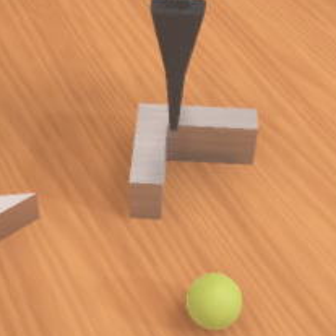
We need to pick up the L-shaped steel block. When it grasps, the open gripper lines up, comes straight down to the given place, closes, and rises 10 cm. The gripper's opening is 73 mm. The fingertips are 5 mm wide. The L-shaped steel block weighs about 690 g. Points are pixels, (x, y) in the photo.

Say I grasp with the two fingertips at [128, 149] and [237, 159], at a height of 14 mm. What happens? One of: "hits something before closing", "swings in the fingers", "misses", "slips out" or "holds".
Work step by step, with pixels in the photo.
Way in: clear.
The fingers overlap it by 19 mm from their tips.
Width at the pads: 20 mm
Once gripped, the pads press on it head-on.
Weight: about 690 g
Center of mass: [177, 148], 18 mm horizontally from the middle of where it's gripped
The pads can hold that.
Answer: holds
